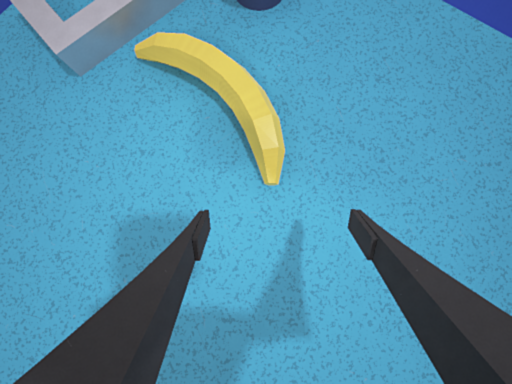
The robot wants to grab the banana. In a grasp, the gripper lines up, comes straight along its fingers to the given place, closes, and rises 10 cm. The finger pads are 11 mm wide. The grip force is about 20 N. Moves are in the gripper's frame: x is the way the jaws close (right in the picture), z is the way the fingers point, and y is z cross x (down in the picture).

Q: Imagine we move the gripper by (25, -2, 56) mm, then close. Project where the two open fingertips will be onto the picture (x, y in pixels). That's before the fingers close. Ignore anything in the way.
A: (259, 176) and (358, 175)

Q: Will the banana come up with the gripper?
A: No.
